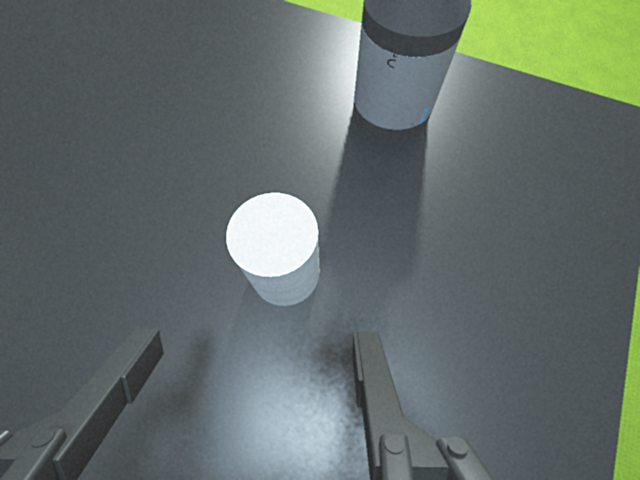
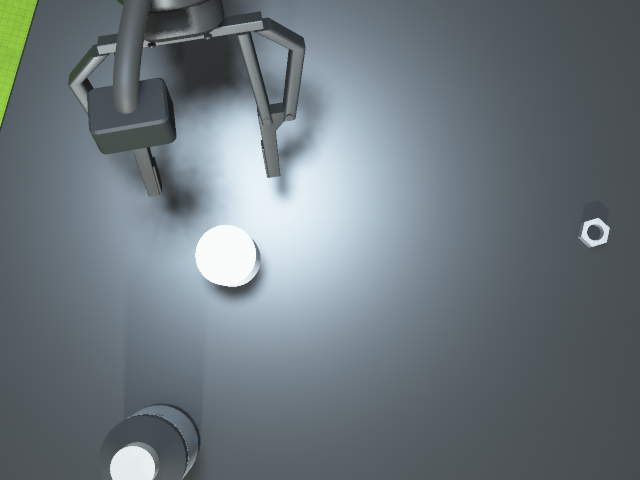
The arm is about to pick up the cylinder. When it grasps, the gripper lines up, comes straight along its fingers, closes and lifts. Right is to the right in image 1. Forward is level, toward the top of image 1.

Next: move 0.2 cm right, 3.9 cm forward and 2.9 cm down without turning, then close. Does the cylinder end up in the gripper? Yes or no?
Yes

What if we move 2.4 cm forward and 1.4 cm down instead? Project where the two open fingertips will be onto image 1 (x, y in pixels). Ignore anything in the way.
[185, 288] and [348, 290]

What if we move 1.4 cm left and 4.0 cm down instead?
[168, 351] and [318, 353]

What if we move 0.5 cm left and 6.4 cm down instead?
[201, 356] and [334, 357]
